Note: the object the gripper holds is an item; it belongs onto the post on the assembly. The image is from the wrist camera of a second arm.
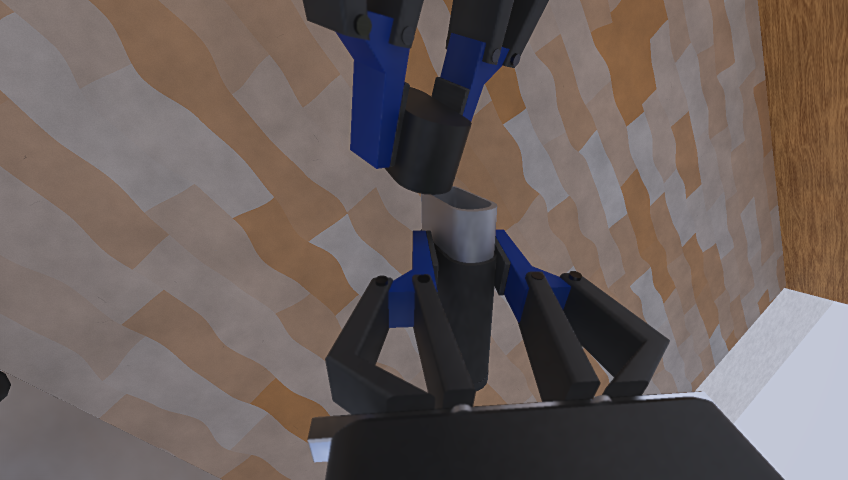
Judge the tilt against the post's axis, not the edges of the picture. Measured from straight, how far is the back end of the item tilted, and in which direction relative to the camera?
13°, toward the camera
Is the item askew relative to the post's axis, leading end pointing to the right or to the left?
left
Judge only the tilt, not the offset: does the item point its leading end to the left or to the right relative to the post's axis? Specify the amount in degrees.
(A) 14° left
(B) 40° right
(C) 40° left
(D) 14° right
A
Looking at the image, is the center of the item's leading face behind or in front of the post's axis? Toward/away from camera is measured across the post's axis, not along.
in front
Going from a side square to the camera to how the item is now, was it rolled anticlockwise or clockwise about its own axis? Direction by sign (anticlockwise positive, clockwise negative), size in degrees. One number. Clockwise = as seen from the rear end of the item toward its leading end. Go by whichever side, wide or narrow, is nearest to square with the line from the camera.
30
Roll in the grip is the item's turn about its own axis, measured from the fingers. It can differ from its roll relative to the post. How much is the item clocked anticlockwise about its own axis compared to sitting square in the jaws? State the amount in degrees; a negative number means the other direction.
-16
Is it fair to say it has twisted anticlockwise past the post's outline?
Yes
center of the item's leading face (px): (405, 163)
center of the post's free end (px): (455, 196)
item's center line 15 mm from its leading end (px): (412, 129)
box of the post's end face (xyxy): [421, 185, 497, 211]
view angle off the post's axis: 76°
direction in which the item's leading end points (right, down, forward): [-0.23, 0.80, 0.56]
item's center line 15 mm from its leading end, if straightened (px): (404, 126)
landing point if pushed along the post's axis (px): (407, 198)
